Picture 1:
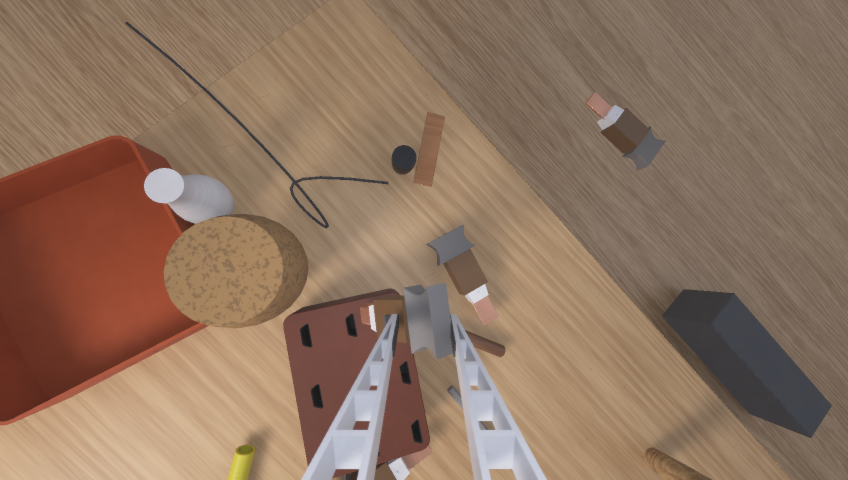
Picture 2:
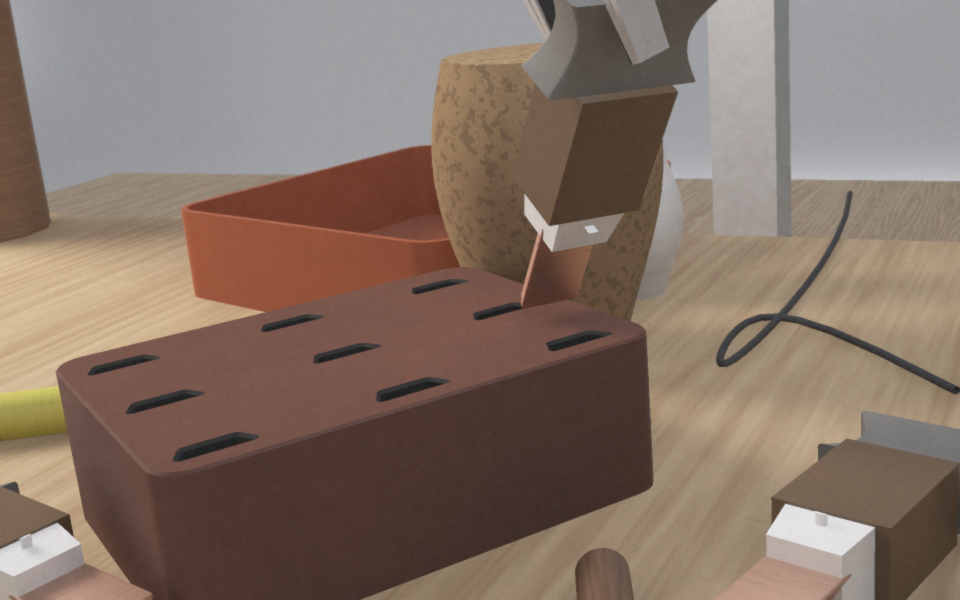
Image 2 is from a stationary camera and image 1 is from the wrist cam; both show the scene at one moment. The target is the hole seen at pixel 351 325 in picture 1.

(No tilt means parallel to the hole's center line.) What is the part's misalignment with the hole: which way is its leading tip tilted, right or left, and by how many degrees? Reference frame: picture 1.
Left, 29.2 degrees
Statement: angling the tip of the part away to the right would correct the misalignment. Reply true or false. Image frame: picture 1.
true
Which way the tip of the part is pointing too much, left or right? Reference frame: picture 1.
It points too much to the left.
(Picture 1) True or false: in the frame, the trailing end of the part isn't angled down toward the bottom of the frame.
True
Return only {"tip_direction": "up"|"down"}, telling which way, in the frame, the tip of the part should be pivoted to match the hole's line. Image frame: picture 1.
{"tip_direction": "up"}
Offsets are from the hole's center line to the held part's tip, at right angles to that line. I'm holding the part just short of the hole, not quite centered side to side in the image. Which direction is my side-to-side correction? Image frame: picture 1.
Leftward.
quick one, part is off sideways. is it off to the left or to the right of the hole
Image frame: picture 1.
to the right
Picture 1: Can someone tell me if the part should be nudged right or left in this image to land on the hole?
It should be nudged left.
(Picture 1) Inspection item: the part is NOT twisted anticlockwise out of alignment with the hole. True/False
True
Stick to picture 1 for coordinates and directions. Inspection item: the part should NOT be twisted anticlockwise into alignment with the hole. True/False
False
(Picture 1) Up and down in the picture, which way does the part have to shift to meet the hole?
Down
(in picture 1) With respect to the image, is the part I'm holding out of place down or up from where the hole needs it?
up
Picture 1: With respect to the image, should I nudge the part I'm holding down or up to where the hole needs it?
down
